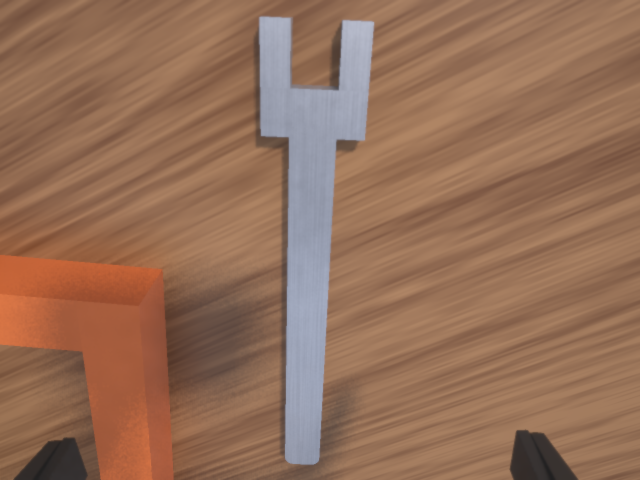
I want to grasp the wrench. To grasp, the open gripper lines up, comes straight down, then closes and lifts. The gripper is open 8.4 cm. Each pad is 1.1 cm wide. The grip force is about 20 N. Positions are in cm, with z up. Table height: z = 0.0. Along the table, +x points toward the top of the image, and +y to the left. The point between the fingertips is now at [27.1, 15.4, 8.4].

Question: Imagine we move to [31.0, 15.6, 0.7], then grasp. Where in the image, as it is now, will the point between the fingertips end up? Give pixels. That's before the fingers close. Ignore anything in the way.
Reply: [304, 152]

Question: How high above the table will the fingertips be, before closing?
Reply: 0.7 cm

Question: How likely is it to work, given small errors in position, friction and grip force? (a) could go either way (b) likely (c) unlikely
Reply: a

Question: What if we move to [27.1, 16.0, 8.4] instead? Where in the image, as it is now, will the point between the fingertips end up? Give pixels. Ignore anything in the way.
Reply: [266, 451]

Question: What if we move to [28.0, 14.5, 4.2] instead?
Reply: [339, 299]

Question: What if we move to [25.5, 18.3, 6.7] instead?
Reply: [179, 443]

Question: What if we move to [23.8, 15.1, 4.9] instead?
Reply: [317, 439]
